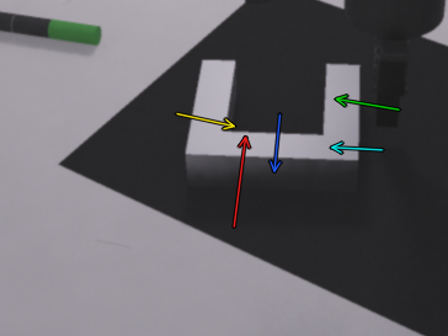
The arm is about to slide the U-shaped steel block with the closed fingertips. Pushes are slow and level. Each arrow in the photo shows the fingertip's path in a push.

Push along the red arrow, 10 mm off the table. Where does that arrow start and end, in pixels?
From (234, 227) to (245, 137)

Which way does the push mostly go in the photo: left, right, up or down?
up

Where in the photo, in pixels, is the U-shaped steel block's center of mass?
(275, 132)

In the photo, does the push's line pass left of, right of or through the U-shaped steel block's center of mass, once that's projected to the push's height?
Left of it

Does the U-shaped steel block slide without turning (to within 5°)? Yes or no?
No
